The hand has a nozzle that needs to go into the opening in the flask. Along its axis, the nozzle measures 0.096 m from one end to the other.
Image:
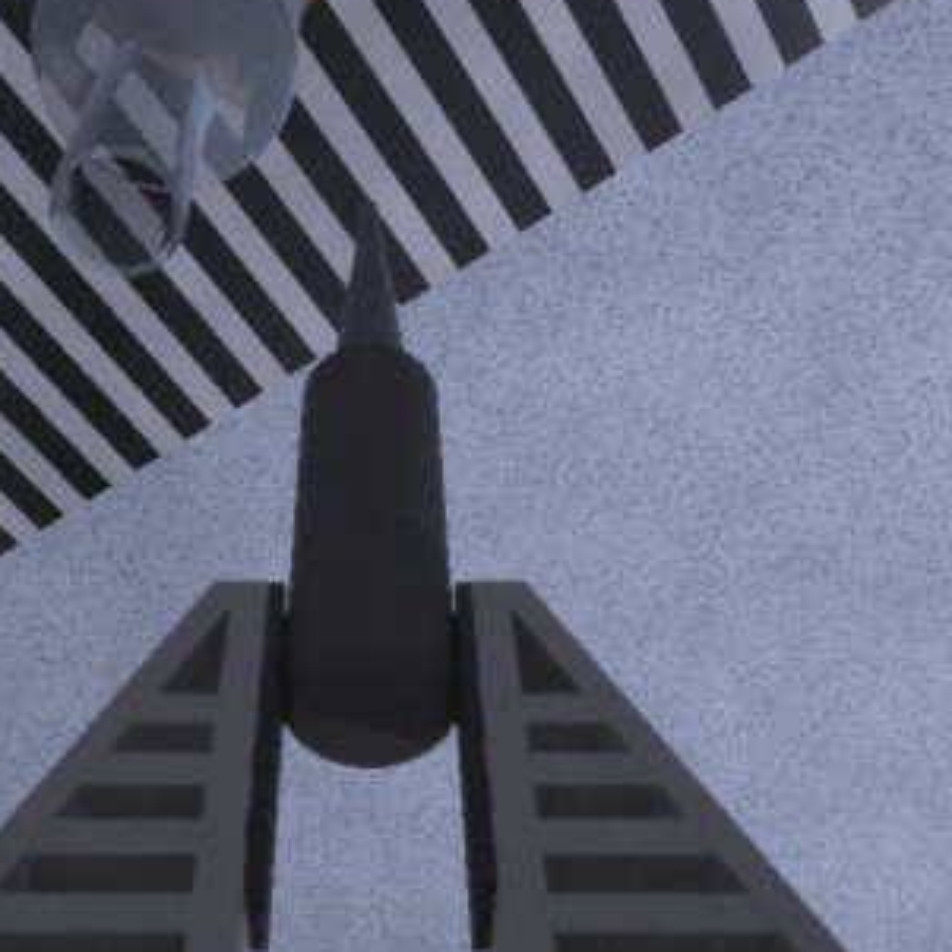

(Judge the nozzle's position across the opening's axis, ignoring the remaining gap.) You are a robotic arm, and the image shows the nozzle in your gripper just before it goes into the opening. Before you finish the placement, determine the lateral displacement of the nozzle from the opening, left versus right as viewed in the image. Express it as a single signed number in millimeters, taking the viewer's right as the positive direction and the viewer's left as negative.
+34 mm
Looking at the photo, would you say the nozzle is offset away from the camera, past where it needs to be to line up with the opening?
No
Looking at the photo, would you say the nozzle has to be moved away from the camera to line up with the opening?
Yes
